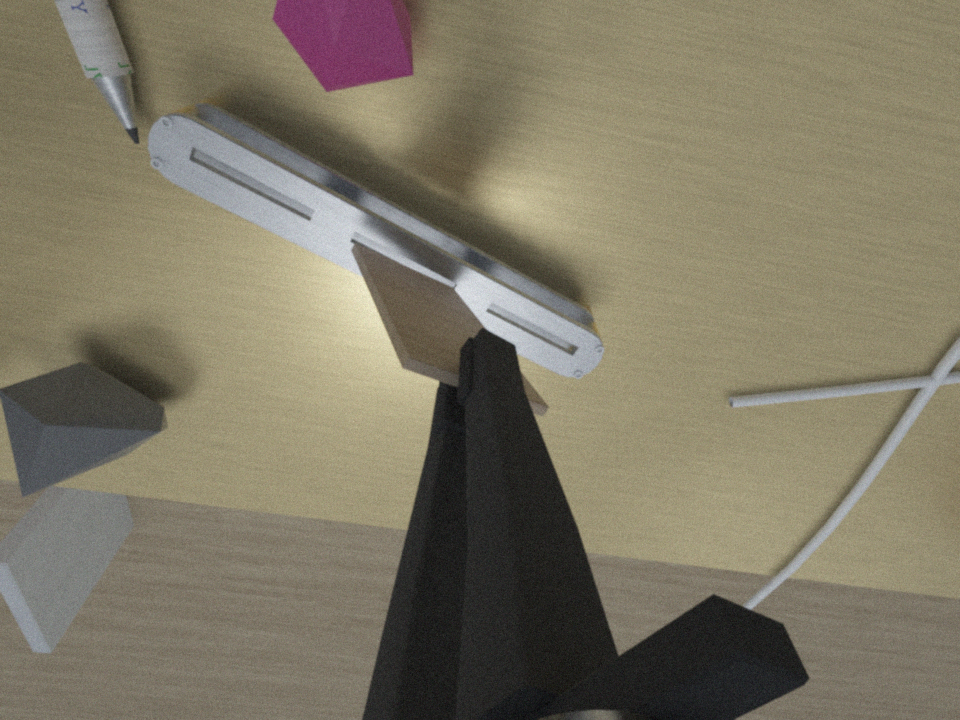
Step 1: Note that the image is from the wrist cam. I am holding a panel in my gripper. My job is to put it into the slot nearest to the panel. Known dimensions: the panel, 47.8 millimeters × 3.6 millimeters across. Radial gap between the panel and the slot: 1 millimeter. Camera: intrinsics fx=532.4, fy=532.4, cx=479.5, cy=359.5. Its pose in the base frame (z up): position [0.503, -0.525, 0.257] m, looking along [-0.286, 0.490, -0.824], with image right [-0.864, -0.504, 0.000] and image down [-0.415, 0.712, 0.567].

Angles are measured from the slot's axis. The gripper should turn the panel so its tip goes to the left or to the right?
So the tip goes to the right.
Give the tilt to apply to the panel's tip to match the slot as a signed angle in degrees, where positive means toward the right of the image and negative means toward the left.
+17°
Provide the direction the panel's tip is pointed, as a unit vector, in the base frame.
[0.25, 0.23, -0.94]
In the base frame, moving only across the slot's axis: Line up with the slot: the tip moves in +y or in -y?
+y
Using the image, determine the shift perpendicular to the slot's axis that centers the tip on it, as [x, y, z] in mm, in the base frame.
[0.2, 0.9, 0.0]
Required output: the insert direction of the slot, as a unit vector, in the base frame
[0.00, 0.00, -1.00]
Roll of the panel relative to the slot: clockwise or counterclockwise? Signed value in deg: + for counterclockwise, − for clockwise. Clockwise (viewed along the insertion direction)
-2
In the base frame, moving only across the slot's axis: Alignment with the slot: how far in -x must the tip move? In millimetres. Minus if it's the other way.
0
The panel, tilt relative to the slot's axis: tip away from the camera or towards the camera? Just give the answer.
away
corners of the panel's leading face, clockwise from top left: (354, 242), (452, 287), (449, 294), (350, 250)
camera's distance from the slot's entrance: 24.0 cm
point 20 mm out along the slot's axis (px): (399, 284)
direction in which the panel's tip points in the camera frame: [-0.33, -0.47, 0.82]
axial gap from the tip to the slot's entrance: 8 mm
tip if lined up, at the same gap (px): (403, 271)
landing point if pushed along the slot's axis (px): (406, 262)
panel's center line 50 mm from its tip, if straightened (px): (387, 330)
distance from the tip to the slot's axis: 1 mm
